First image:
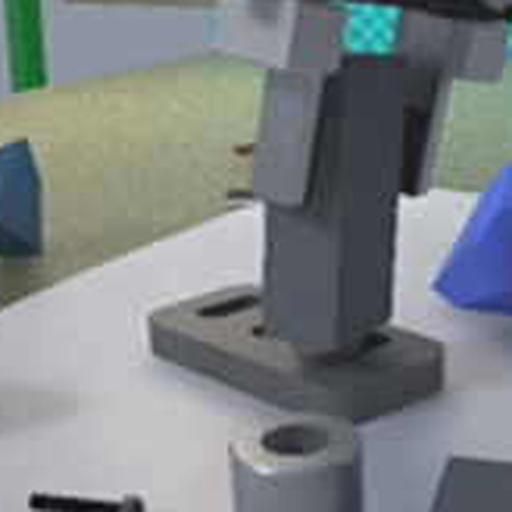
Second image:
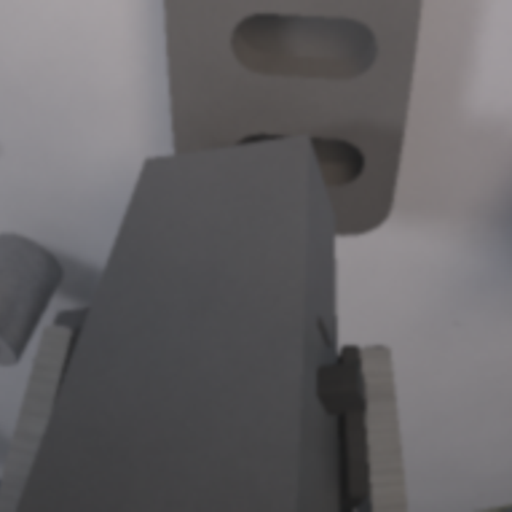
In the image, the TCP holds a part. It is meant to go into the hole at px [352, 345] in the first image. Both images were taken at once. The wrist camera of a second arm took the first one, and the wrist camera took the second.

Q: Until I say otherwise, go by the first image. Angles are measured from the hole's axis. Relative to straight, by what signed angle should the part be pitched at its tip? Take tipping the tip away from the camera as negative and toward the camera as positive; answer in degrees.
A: -2.1°
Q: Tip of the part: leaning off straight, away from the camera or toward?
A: Toward
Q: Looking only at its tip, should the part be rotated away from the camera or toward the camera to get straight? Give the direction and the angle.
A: Away from the camera, 2.1°
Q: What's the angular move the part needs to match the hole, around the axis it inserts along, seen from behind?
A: 16.3 degrees clockwise
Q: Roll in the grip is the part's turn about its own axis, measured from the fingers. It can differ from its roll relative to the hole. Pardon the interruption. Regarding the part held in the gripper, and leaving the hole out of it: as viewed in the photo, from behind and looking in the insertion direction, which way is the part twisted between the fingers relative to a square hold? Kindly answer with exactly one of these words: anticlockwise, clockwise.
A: anticlockwise
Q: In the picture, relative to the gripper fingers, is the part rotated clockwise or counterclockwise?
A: It's rotated counterclockwise.
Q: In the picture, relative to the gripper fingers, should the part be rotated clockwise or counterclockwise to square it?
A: It should be rotated clockwise.
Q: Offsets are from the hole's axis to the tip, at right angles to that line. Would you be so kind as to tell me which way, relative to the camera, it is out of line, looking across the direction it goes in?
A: Toward the camera
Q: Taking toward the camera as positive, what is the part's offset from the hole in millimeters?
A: 7.6 mm
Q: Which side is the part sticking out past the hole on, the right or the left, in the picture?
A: left
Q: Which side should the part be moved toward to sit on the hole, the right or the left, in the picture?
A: right
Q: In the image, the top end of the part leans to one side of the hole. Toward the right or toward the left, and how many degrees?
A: Toward the right, 2.7°
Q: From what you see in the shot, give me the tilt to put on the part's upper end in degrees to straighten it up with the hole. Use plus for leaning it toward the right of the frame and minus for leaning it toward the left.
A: -2.7°
